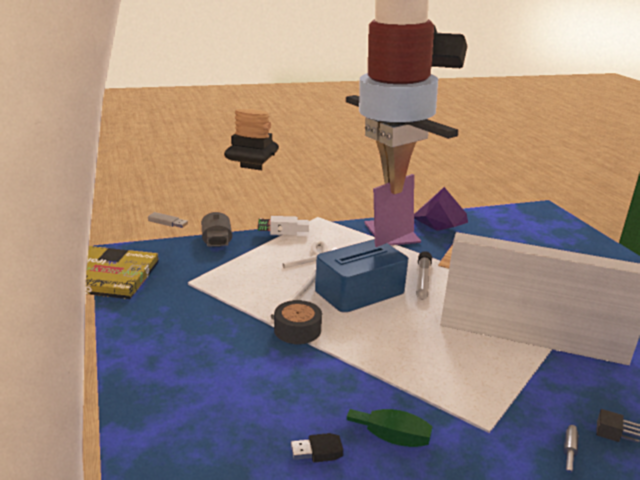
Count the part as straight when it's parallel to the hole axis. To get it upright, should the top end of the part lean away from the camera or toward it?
away

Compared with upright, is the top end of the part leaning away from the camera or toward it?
toward

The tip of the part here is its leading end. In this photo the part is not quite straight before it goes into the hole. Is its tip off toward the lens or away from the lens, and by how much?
Away from the lens, 4.7°

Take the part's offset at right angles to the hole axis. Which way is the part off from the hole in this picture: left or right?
right

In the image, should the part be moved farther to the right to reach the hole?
No

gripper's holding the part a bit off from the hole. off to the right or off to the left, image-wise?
to the right

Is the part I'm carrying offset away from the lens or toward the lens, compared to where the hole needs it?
It's offset away from the lens.

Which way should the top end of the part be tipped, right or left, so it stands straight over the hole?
It should be tipped right.
